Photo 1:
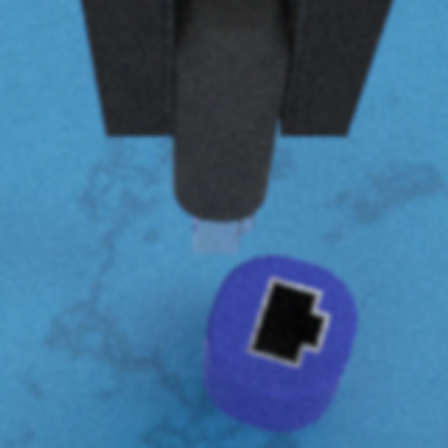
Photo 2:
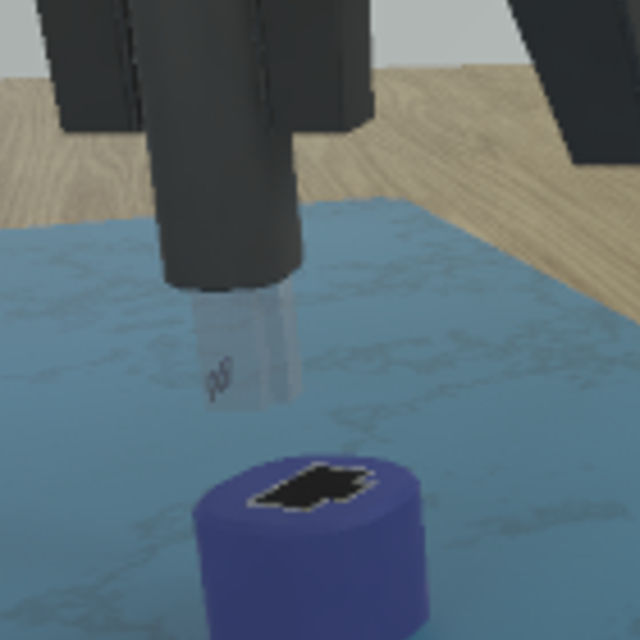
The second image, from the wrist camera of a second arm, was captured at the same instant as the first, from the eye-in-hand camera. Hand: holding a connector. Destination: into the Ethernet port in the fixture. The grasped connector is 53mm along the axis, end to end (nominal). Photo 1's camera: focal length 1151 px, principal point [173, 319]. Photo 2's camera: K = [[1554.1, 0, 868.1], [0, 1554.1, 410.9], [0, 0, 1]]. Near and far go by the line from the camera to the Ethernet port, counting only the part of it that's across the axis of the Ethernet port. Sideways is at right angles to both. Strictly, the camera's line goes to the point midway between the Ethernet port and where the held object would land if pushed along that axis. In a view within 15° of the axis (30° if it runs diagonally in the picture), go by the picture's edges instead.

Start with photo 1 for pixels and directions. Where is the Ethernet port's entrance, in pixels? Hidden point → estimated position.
[284, 321]

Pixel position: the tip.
[215, 219]

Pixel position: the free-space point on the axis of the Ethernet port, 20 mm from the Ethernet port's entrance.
[298, 262]

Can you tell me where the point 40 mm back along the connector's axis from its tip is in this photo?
[228, 60]

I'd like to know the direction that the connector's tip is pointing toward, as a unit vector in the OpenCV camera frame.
[-0.01, 0.40, 0.92]

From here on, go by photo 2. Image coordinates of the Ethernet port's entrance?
[311, 487]

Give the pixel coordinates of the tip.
[250, 397]

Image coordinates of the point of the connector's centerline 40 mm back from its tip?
[211, 54]

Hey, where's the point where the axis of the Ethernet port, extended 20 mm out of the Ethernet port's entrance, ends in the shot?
[293, 313]

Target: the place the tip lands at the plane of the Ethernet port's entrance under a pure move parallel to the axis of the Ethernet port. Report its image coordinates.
[256, 444]

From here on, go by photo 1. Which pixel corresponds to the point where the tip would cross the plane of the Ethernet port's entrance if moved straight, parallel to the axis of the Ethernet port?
[213, 238]

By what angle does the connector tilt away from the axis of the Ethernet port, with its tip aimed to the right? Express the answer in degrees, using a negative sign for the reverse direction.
-0.3

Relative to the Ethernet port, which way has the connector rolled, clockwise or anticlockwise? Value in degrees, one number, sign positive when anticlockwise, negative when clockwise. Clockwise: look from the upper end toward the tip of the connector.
18.2

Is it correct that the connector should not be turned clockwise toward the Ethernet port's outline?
No

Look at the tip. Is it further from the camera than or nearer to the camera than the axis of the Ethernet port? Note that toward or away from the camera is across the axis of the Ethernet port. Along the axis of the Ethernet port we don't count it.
Further

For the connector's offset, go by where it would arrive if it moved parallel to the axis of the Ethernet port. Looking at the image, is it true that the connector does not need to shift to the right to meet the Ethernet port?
No

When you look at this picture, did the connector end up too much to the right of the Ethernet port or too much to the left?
left
